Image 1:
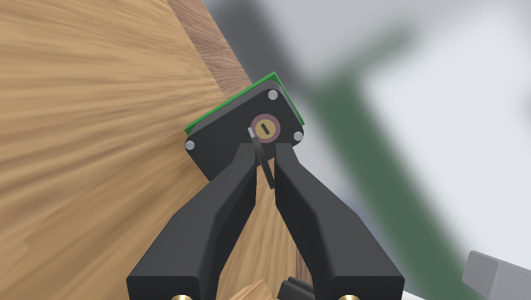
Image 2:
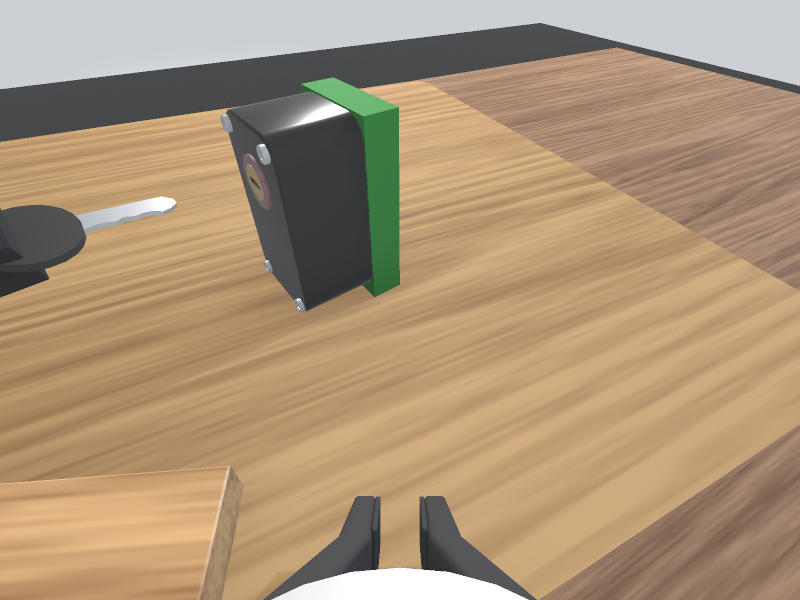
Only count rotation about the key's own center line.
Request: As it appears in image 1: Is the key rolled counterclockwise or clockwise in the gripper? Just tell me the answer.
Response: Counterclockwise

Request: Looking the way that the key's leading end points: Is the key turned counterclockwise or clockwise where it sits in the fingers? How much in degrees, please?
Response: 17 degrees counterclockwise

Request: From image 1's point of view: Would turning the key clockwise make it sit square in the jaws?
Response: Yes

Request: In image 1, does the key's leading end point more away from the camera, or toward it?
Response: Away
